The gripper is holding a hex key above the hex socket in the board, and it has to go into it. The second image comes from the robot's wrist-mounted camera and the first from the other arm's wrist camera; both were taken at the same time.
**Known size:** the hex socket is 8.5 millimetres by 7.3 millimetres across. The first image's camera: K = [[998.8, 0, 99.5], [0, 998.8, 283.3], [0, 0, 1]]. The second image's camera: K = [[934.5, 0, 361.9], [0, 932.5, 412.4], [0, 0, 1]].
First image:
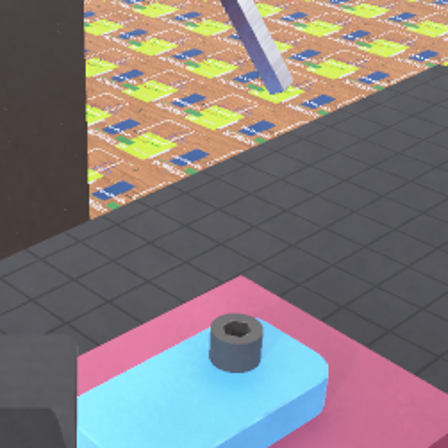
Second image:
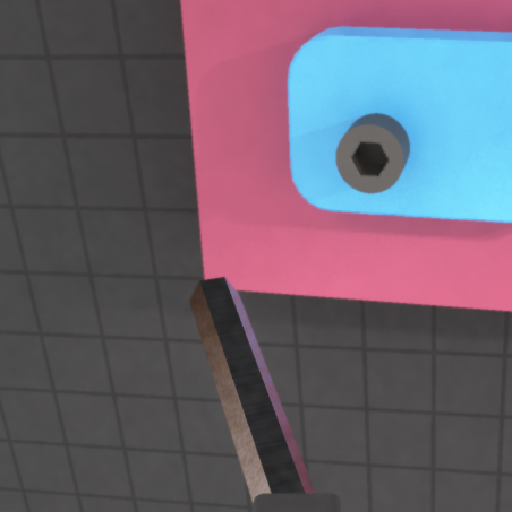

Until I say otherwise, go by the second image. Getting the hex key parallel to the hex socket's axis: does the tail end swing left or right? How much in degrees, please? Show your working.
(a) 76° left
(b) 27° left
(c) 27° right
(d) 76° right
Leading end at [213, 294]
30 mm back along its center line: [254, 413]
If it were straight, that would be at [145, 382]
The difference has a component of 96.3 px right
At about 6.97 px/mm, that's 96.3 / 6.97 = 13.8 mm
Its tail end leans asin(13.8 / 30) = 27° that way, so its leading end points left
Answer: b
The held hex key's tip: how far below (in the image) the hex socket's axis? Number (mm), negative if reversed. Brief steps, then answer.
Leading end at [213, 294], hex socket at [369, 159]
Gap along the axis ≈ 70.7 mm
Pushed straight in, it lands at [308, 171]
Its miss has a component of 14.7 px toward the bottom of the picture
Scale that way ≈ 4.41 px/mm
Offset = 14.7 / 4.41 = 3.3 mm
Answer: 3.3
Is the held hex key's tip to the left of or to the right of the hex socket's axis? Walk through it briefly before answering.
Leading end at [213, 294], hex socket at [369, 159]
Gap along the axis ≈ 70.7 mm
Pushed straight in, it lands at [308, 171]
Its miss has a component of 61.6 px left
Scale that way ≈ 4.37 px/mm
Offset = 61.6 / 4.37 = 14.1 mm
Answer: Left
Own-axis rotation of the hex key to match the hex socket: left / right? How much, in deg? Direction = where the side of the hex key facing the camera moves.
0°
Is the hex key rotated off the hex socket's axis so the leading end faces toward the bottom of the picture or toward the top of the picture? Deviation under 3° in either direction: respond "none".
Up
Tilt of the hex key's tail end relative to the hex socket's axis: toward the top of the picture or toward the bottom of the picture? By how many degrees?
11° down
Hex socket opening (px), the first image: [236, 328]
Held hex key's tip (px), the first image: [280, 85]
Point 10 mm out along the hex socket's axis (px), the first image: [238, 300]
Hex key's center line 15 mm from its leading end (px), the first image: [257, 41]
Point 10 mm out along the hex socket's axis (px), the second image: [362, 172]
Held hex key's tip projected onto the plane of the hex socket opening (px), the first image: [261, 305]
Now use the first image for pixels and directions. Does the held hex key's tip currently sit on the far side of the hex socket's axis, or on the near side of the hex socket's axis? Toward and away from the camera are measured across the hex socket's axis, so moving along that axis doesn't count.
Far side
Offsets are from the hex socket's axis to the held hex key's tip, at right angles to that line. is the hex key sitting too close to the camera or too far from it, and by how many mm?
too far from the camera, 12.8 mm
